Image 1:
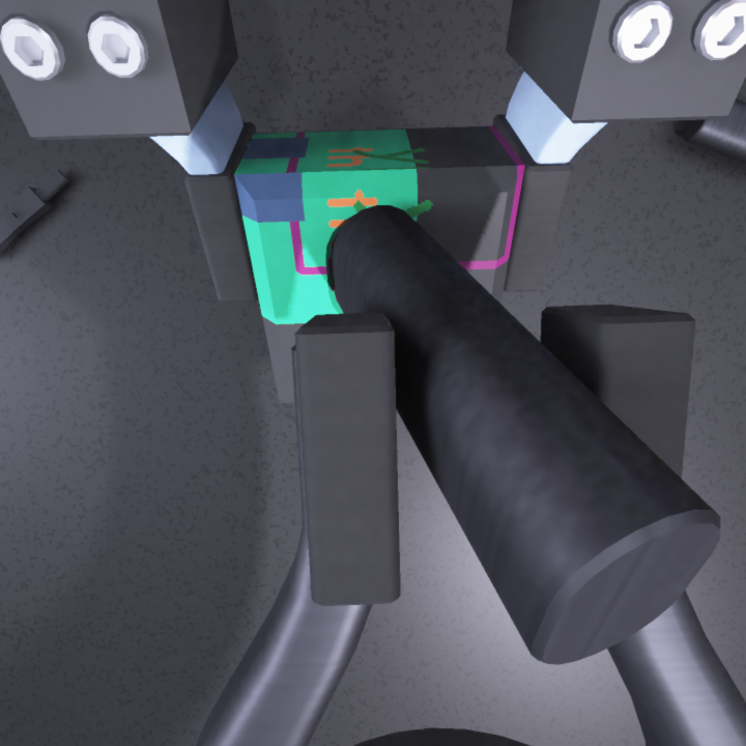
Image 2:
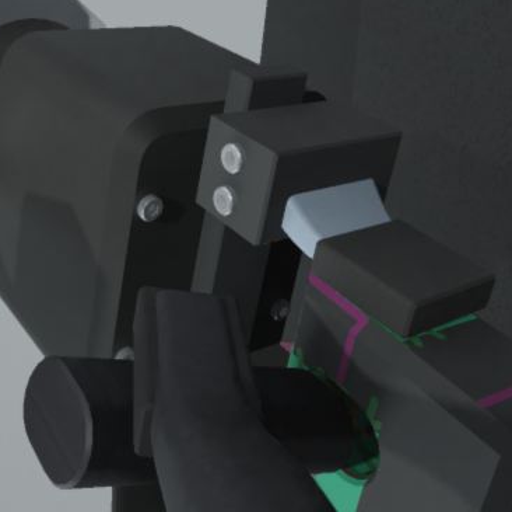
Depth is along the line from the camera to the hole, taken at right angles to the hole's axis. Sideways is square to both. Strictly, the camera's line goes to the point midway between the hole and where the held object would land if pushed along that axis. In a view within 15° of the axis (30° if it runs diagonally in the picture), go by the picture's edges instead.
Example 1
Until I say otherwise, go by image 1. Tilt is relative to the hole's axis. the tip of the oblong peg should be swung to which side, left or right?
right

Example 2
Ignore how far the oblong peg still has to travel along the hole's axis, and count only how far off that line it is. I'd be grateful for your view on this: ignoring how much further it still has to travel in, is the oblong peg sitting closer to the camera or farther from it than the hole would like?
closer

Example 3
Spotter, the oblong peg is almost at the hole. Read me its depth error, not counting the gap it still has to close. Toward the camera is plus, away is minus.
+2.4 mm
